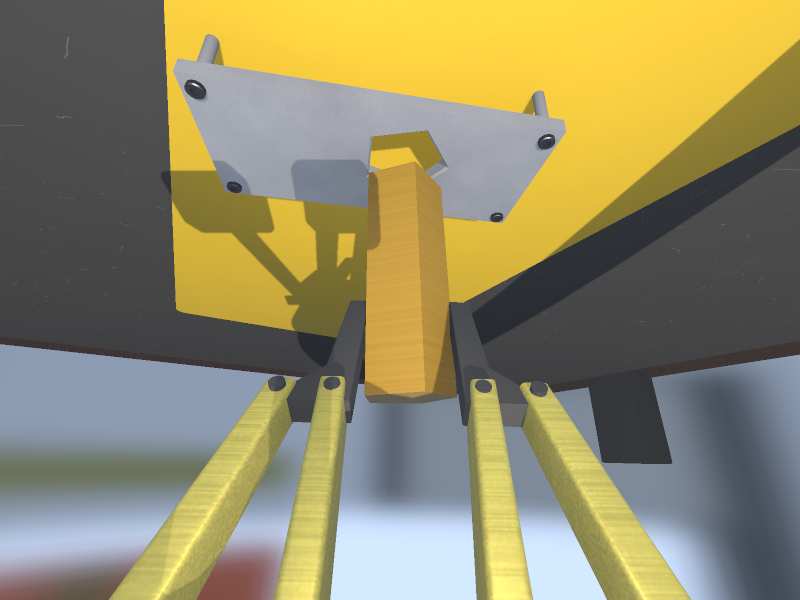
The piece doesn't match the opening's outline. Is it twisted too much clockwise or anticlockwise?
anticlockwise
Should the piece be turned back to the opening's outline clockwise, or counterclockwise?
clockwise
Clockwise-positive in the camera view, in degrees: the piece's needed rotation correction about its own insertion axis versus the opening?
9°
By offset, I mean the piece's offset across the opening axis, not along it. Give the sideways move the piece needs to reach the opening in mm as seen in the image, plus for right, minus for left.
+1.0 mm
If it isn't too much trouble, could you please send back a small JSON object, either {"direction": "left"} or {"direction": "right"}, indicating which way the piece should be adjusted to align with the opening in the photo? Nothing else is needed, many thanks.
{"direction": "right"}
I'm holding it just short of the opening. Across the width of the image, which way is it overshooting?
To the left.
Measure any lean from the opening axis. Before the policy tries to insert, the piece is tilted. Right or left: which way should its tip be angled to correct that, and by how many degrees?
Right, 2 degrees
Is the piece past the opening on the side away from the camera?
Yes
